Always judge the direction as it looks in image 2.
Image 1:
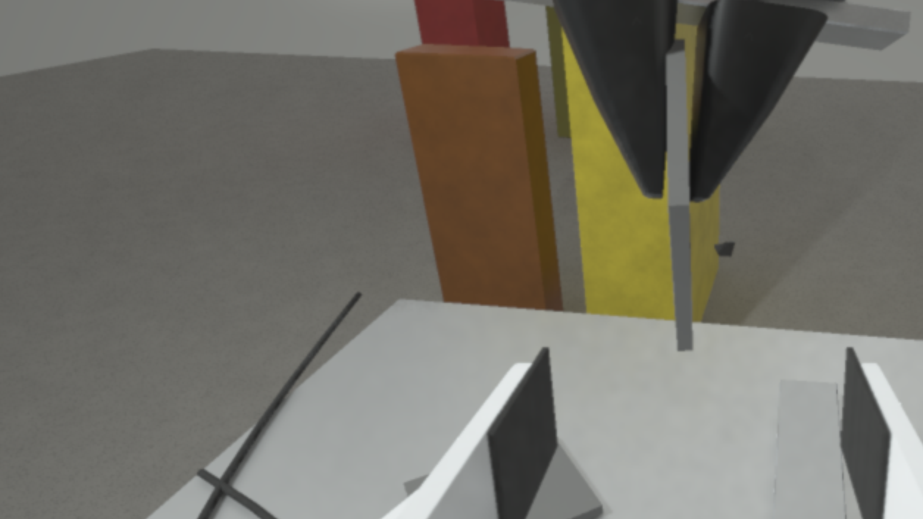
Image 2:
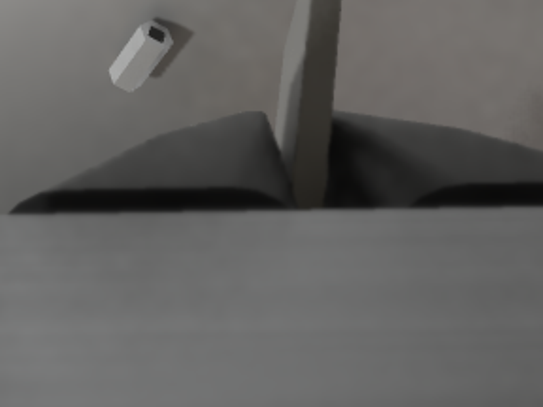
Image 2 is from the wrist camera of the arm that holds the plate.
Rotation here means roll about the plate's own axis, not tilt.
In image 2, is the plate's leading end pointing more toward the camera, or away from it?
Away
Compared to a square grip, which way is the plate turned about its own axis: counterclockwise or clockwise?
Clockwise
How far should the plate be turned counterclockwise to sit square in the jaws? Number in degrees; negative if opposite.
9
